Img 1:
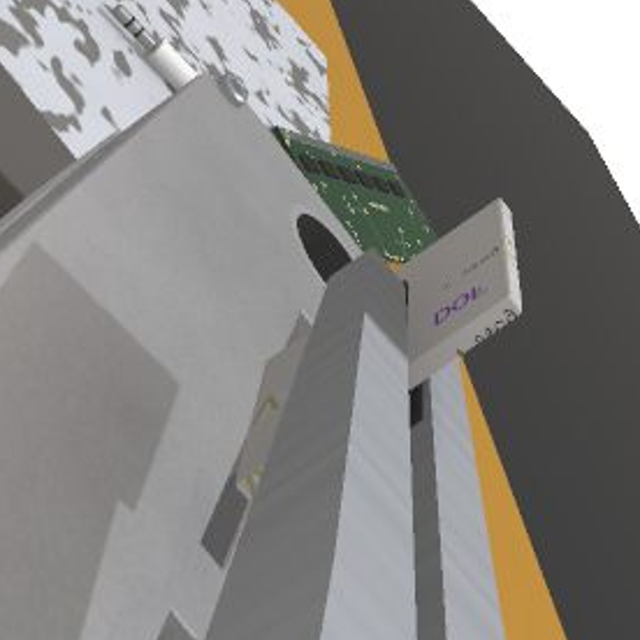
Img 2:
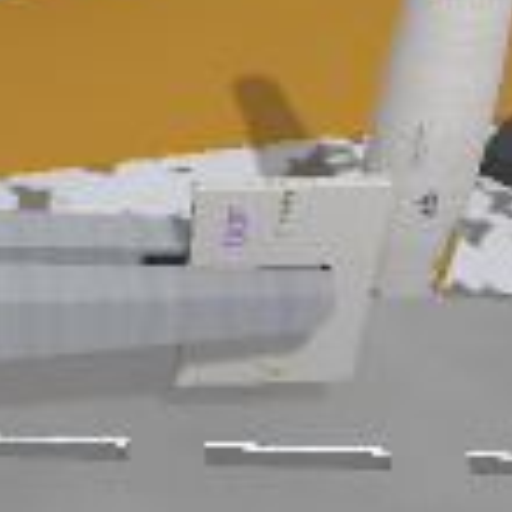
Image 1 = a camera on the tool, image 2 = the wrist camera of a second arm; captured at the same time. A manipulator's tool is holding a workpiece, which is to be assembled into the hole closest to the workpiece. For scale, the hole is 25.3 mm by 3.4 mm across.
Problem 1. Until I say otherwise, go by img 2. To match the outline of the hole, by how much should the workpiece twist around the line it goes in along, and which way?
Clockwise, 6°.
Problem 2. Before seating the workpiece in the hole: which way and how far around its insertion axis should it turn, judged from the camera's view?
clockwise 6°
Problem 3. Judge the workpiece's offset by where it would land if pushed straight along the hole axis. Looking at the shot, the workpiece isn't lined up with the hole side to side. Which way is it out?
Left
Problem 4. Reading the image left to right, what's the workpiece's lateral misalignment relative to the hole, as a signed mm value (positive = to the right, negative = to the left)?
-6.6 mm
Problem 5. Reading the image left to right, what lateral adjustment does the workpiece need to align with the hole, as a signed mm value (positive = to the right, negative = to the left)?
+6.6 mm
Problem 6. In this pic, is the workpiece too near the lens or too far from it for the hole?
Too far
